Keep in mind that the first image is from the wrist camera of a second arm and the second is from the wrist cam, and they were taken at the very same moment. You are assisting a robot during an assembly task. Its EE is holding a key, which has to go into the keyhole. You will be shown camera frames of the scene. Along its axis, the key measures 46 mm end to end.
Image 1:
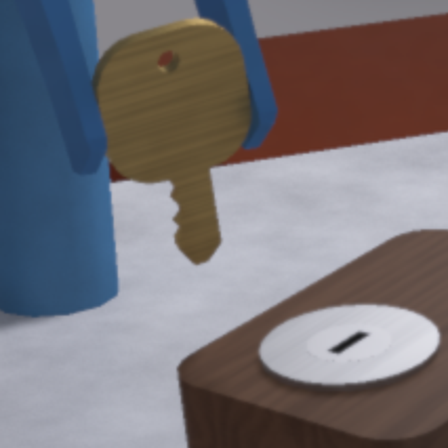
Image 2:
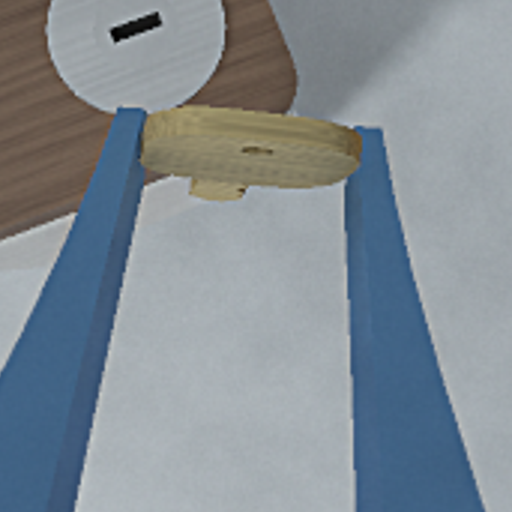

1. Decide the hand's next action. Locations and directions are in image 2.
Swing the key's rear end 4° left and 5° down in the image, pivoting on its tip. Turn it 27° counterclockwise, as seen from its rear end. Move the key 13.2 mm left and 29.8 mm up in the image. Then guide it straight in.
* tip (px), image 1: x=199, y=261
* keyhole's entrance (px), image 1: x=349, y=342
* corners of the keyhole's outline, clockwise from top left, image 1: x=326, y=351, x=359, y=331, x=371, y=334, x=338, y=354
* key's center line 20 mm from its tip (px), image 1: x=183, y=163
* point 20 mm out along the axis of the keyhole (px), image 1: x=338, y=236
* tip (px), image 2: x=215, y=193
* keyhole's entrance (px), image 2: x=135, y=27
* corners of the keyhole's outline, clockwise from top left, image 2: x=108, y=29, x=157, y=11, x=163, y=25, x=114, y=43
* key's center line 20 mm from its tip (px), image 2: x=233, y=169
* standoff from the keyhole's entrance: 9.8 mm
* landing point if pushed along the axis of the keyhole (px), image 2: x=211, y=198
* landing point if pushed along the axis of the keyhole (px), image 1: x=206, y=309
